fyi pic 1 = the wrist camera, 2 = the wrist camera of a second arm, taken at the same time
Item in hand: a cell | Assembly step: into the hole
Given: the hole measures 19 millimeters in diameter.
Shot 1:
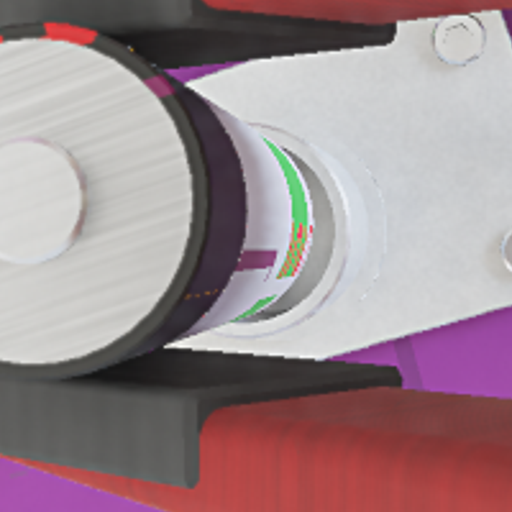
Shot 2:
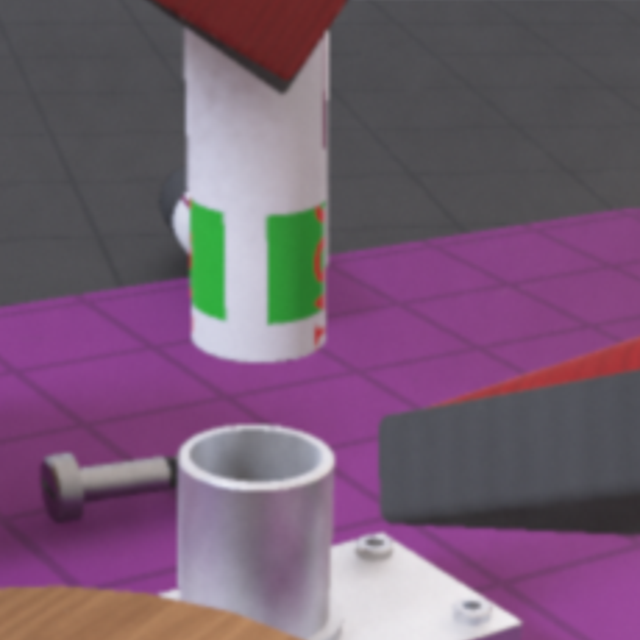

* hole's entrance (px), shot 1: (240, 230)
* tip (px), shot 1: (211, 221)
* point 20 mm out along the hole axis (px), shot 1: (208, 230)
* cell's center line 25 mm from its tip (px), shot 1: (165, 216)
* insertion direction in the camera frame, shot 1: [0.27, 0.03, 0.96]
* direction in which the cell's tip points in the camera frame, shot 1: [0.25, 0.04, 0.97]
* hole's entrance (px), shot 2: (256, 454)
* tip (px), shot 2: (259, 339)
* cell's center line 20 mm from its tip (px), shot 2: (258, 198)
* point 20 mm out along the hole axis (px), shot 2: (257, 321)
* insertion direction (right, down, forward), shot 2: [-0.07, 0.88, 0.48]
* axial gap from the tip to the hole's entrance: 17.7 mm
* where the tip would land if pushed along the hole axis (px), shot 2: (258, 457)
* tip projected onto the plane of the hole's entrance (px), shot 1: (240, 222)
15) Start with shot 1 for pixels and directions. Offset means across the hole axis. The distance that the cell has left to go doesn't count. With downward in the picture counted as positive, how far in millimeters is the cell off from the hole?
-0.8 mm
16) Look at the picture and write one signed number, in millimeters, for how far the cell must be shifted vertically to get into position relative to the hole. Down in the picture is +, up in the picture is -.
+0.8 mm
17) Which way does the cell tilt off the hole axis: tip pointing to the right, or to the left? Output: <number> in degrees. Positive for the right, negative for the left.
-1
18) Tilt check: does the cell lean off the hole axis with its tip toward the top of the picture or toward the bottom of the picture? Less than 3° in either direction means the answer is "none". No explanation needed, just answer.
none
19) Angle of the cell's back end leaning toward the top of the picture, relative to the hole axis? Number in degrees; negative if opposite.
1
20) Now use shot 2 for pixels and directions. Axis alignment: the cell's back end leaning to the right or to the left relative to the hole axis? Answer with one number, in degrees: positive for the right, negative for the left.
-1
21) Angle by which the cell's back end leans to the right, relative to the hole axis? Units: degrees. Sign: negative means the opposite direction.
-1
